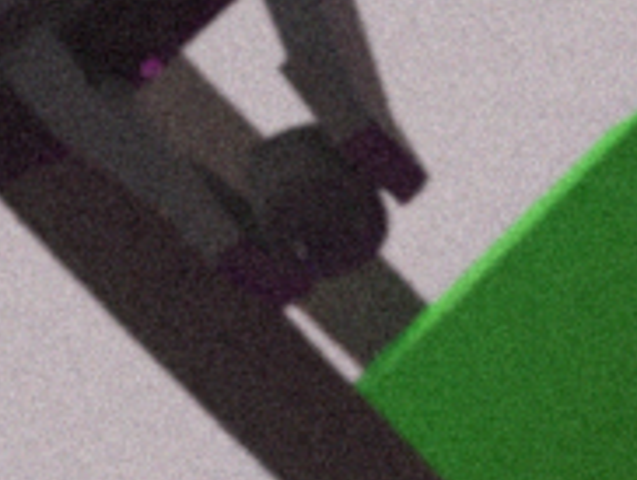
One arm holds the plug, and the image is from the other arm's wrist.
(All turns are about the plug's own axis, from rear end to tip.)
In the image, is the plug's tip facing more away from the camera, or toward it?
Toward
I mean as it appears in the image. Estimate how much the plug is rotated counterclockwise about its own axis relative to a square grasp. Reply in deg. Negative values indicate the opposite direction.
-18.9
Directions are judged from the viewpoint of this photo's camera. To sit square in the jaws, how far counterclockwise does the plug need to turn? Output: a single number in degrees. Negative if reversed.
18.9
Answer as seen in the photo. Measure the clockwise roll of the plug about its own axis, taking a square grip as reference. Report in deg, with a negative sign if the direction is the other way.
18.9
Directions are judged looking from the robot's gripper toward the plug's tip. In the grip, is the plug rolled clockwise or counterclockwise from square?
Counterclockwise
